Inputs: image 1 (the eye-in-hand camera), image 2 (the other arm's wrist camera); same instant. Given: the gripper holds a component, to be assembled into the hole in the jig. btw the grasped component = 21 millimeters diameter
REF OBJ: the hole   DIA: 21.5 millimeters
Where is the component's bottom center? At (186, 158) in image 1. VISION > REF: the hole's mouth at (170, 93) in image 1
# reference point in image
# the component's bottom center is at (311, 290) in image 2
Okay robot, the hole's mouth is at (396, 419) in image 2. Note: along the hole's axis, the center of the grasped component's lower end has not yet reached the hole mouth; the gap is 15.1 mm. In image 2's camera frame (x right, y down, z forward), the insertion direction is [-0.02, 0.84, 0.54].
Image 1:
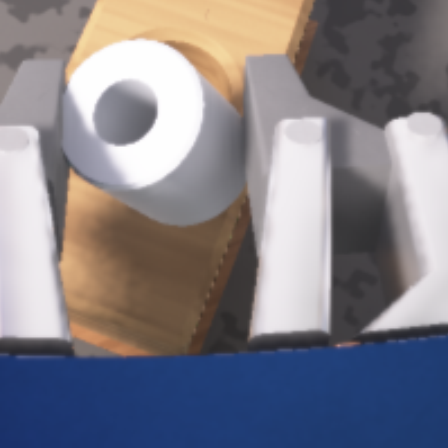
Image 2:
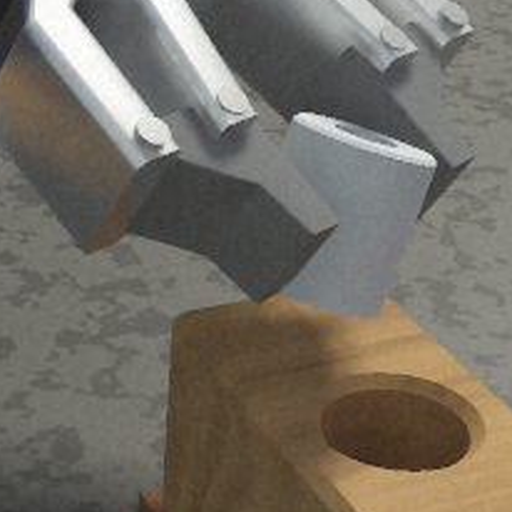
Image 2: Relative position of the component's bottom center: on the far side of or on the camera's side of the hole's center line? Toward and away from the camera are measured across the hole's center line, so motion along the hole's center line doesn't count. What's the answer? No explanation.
far side
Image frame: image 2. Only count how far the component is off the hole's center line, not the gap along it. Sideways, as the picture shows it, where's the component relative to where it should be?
Too far left
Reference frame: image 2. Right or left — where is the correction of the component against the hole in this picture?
Right
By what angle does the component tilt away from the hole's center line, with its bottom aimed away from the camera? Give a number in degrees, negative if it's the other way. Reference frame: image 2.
-17
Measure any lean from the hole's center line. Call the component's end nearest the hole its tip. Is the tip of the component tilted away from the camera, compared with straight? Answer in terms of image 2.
No
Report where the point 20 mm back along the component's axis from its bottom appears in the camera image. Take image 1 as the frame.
(134, 119)
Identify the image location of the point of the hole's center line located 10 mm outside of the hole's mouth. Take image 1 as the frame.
(170, 72)
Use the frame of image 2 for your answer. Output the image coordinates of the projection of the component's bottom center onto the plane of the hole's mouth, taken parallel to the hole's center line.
(301, 379)
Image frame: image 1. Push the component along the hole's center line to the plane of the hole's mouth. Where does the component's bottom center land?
(184, 183)
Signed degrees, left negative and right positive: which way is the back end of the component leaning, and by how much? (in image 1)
-21°
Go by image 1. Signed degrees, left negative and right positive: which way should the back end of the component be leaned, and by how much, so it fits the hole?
+21°
